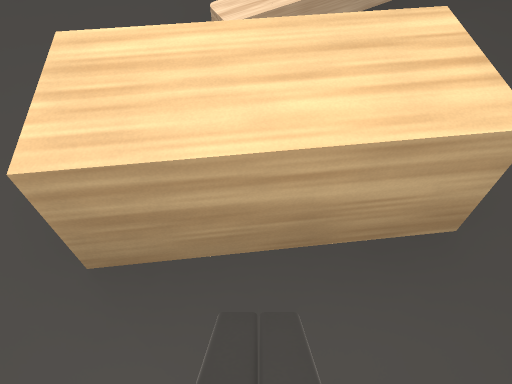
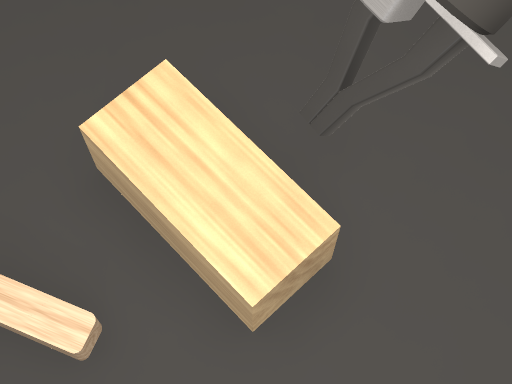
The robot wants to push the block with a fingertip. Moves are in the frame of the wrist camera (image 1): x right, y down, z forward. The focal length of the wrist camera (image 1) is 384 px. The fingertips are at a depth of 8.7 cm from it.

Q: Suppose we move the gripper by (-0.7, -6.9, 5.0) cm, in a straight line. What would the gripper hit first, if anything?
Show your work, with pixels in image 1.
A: Path of the gripper's tip: (258, 339) to (239, 93)
Height above the table: 3.4 cm to 3.4 cm
After 3.4 cm, a finger hits the block at (218, 189).
Answer: The block
